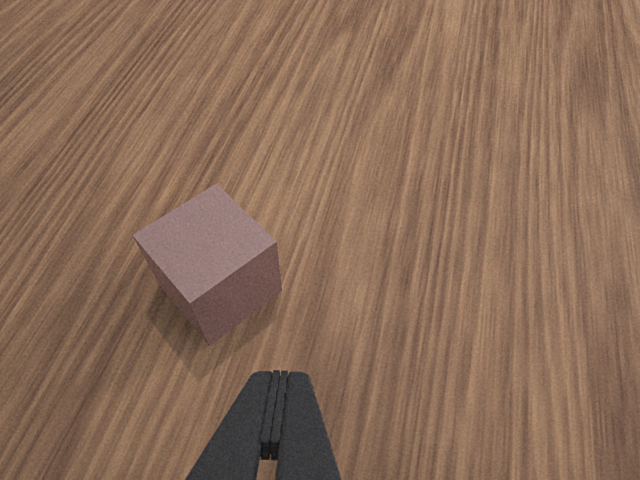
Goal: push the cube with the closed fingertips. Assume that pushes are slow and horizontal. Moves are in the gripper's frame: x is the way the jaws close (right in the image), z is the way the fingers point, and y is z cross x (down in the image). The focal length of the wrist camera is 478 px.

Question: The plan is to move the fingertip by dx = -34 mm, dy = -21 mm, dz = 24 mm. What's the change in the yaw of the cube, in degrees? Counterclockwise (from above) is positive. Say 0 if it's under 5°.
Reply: -38
